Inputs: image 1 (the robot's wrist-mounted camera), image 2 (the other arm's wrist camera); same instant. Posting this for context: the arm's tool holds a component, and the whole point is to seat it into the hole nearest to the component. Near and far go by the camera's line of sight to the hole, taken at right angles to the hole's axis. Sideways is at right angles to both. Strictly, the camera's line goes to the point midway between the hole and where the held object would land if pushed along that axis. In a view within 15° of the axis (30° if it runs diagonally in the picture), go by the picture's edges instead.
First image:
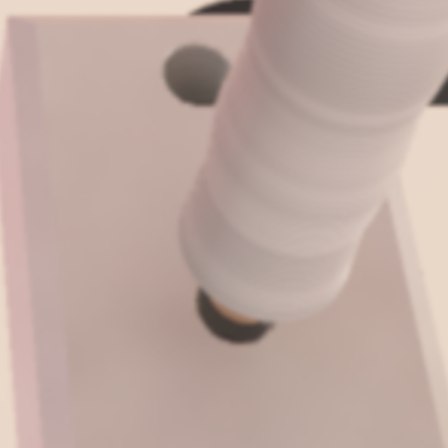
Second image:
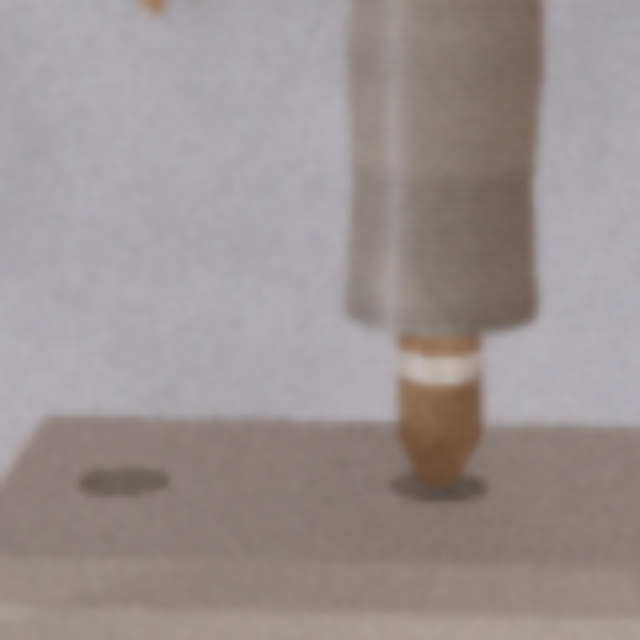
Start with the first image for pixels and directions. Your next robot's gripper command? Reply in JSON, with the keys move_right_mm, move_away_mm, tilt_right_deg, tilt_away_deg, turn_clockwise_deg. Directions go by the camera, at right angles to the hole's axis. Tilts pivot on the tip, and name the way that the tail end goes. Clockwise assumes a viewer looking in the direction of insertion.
{"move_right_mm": -0.1, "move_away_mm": 0.1, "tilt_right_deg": 0, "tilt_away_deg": 0, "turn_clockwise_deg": 0}
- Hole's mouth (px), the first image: (235, 304)
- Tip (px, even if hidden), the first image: (236, 305)
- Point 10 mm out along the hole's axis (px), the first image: (260, 245)
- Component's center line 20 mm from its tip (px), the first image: (288, 180)
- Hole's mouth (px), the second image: (440, 485)
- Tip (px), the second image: (438, 482)
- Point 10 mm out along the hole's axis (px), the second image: (442, 331)
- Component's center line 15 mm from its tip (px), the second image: (441, 249)
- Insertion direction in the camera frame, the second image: [-0.01, 0.99, 0.16]
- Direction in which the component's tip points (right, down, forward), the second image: [-0.01, 0.99, 0.16]
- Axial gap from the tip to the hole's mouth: 0 mm
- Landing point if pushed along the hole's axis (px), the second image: (437, 485)
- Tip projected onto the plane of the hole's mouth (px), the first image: (235, 306)
